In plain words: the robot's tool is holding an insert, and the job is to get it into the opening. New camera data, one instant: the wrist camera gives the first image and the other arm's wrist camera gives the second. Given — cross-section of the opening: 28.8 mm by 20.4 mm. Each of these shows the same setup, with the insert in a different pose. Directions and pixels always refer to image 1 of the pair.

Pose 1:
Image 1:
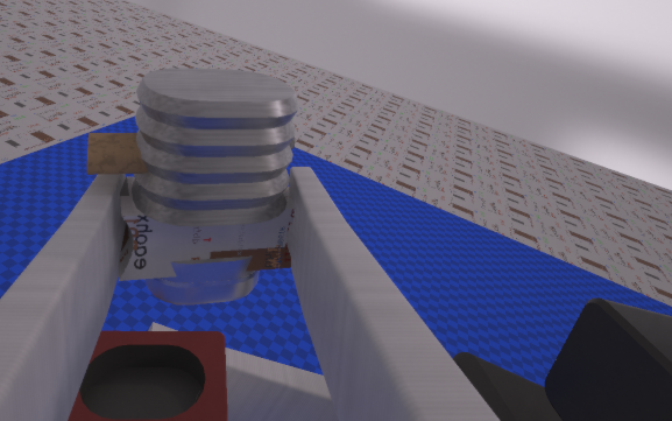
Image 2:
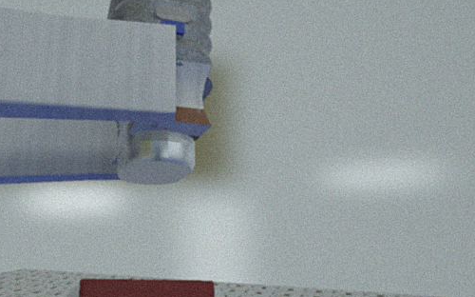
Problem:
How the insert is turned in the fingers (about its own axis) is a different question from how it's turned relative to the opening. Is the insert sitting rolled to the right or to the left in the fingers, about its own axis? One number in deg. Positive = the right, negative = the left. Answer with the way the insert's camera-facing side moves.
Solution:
12
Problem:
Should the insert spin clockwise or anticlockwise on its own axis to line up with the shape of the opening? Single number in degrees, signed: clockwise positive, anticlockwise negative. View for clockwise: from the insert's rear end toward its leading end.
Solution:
12
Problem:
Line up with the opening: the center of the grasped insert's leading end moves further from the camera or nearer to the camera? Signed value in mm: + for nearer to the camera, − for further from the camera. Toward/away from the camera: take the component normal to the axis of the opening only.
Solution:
0.2

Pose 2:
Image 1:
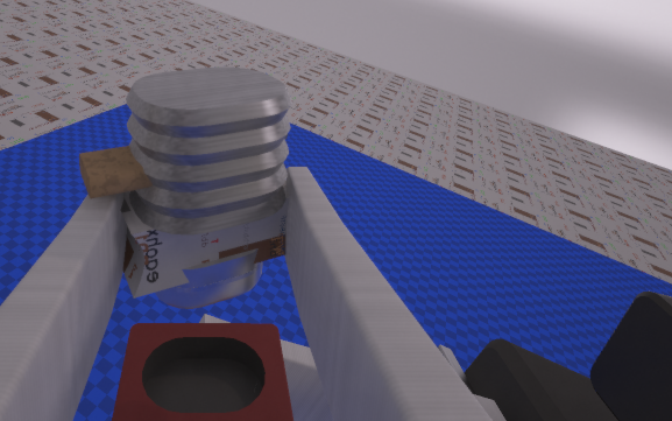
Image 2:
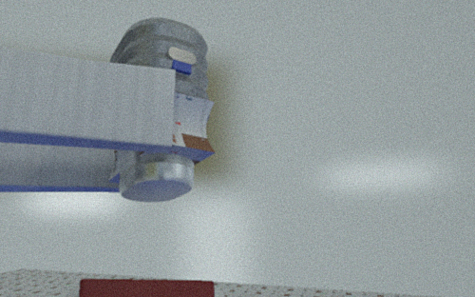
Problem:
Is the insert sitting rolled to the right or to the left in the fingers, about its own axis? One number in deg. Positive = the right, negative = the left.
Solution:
23
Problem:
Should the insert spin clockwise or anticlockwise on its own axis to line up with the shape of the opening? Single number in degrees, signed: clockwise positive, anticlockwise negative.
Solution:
23
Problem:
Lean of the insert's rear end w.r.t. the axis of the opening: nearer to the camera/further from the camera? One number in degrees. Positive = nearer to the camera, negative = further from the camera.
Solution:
0
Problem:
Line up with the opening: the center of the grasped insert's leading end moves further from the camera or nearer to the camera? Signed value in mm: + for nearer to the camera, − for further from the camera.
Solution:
1.9
